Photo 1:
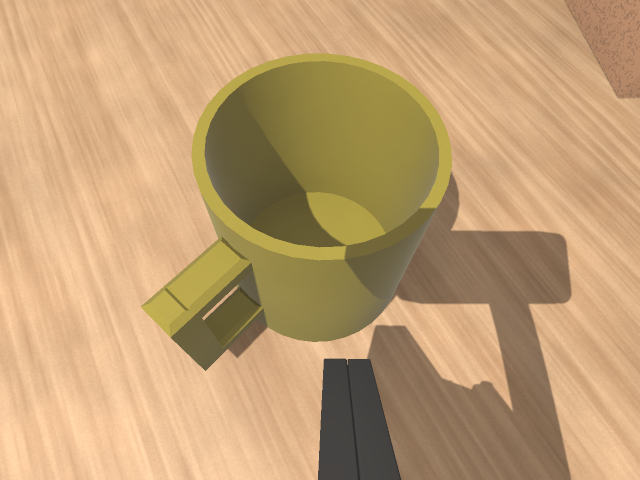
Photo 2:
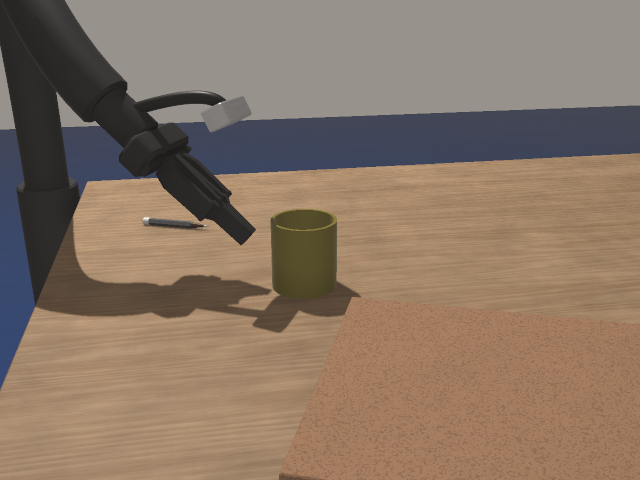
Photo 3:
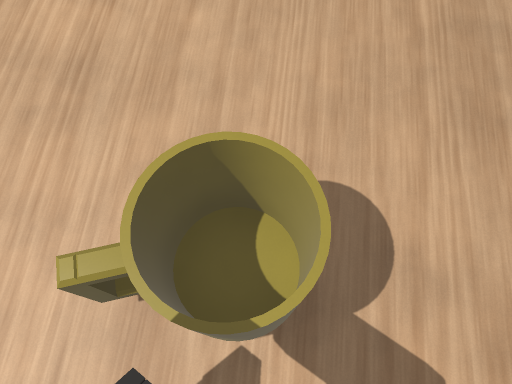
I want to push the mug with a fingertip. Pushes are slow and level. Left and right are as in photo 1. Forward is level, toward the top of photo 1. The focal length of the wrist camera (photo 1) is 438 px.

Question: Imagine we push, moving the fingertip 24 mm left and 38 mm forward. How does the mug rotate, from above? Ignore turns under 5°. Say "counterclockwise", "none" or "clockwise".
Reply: clockwise
